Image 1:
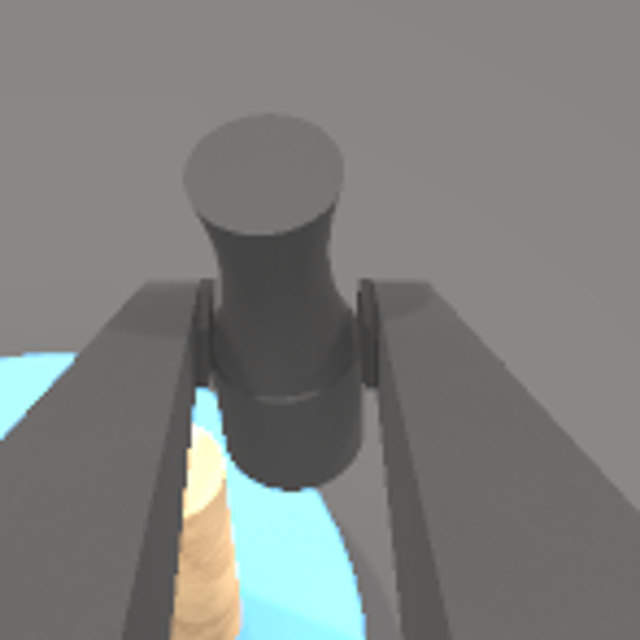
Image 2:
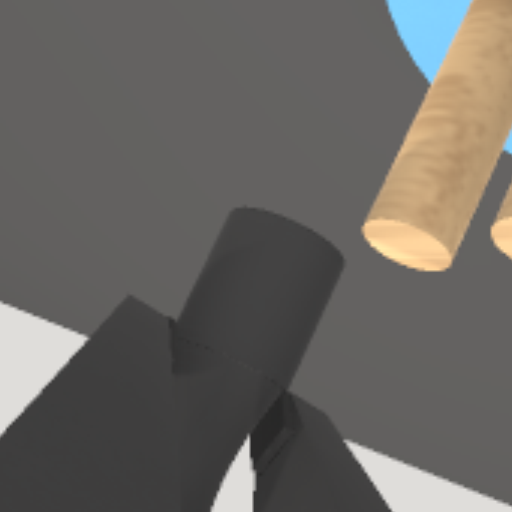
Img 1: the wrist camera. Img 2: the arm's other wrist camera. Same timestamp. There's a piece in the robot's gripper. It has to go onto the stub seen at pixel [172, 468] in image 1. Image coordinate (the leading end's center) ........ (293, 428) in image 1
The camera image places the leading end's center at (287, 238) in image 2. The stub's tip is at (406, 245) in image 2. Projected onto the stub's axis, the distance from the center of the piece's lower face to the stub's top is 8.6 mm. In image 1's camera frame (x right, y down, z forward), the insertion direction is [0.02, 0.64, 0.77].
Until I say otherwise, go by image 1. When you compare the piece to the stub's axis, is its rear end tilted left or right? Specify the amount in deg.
left, 2.1°
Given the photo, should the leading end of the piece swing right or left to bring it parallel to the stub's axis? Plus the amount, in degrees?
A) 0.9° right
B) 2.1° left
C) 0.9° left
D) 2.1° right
B
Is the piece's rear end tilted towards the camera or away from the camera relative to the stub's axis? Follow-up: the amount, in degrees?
away, 4.7°
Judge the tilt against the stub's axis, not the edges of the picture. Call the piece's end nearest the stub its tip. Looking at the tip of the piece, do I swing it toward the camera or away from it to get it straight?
Away
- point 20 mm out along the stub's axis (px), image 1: (159, 397)
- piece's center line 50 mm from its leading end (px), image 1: (264, 178)
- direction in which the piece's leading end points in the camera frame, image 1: [0.07, 0.69, 0.72]
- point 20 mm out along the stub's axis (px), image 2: (352, 361)
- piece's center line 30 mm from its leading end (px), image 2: (199, 424)
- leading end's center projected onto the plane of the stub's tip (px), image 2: (311, 190)
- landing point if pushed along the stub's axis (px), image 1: (294, 458)
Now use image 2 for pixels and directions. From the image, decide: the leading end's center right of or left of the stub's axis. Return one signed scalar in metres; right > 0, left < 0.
-0.016
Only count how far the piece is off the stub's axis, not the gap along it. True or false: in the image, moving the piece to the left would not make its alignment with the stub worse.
False
